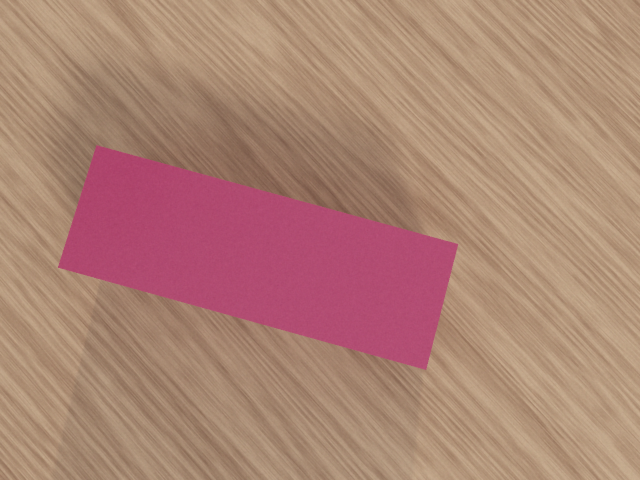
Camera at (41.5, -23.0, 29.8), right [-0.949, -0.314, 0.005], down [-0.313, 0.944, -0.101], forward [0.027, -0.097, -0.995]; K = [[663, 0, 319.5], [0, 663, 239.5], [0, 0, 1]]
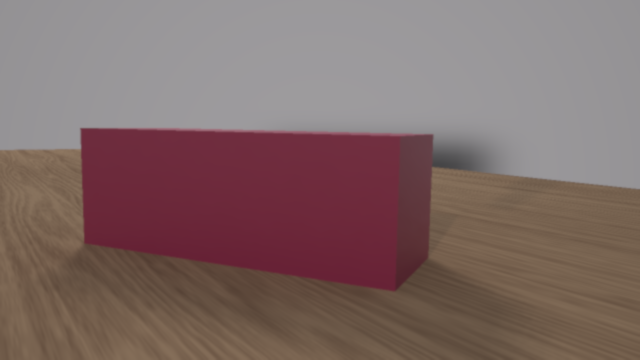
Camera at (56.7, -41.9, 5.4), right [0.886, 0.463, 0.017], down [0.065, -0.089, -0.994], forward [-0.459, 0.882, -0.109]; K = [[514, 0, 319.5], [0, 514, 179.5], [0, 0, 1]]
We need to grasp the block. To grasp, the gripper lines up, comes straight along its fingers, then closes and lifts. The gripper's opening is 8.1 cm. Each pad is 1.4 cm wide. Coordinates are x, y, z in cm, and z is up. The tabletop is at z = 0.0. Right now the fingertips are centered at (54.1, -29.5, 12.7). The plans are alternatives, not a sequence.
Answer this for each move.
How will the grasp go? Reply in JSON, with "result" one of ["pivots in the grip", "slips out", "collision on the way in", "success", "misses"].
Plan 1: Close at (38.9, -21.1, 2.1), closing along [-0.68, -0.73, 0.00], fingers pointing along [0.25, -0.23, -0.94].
{"result": "slips out"}
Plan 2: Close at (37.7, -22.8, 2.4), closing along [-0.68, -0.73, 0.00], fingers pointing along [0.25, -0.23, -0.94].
{"result": "slips out"}
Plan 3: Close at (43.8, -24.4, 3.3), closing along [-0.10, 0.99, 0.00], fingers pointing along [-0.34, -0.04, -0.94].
{"result": "success"}
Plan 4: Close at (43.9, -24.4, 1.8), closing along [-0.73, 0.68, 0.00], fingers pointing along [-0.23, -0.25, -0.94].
{"result": "collision on the way in"}
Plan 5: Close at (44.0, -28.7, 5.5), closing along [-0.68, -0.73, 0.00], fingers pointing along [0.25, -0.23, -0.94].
{"result": "misses"}
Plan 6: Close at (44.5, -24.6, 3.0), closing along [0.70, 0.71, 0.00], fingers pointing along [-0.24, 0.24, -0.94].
{"result": "collision on the way in"}
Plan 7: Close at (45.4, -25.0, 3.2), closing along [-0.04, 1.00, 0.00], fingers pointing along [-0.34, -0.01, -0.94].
{"result": "success"}
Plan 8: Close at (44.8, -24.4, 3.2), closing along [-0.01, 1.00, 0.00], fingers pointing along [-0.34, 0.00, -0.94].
{"result": "success"}
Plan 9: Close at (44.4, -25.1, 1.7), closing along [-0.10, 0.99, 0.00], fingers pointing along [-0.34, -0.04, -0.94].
{"result": "success"}
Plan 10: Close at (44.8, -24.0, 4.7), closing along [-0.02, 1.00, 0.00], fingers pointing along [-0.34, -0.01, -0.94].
{"result": "success"}
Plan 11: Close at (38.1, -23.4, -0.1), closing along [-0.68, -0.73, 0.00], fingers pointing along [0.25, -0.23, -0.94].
{"result": "collision on the way in"}
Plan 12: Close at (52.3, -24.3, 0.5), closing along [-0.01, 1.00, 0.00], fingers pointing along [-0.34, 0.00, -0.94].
{"result": "misses"}
